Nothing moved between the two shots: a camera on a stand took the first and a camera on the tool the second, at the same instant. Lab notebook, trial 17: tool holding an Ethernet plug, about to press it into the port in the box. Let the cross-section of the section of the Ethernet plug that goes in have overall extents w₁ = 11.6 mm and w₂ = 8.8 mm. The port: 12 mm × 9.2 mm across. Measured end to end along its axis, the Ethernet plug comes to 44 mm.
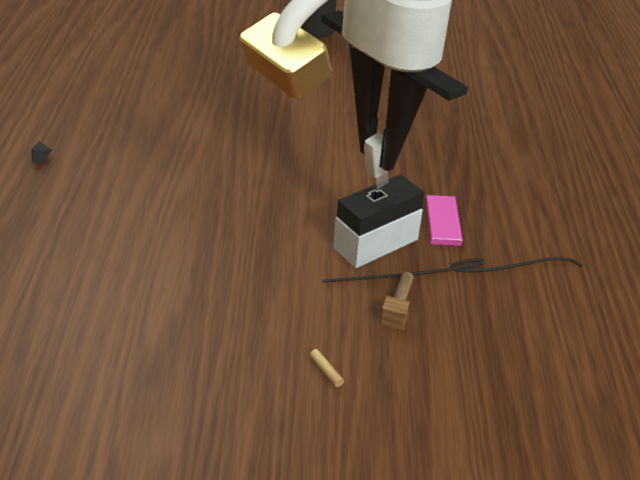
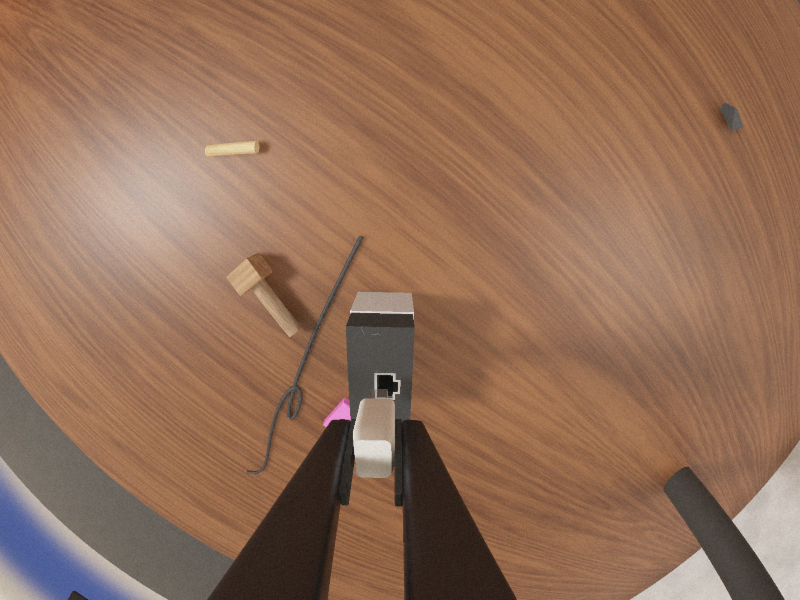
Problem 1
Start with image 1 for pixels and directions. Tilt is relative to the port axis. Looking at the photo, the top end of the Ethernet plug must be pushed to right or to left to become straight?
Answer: right
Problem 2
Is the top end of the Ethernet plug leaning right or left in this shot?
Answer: Left.
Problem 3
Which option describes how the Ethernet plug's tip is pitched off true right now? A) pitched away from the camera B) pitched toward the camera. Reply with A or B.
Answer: A
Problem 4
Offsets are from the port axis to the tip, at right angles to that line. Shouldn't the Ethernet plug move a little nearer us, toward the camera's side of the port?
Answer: No
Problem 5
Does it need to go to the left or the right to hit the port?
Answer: left
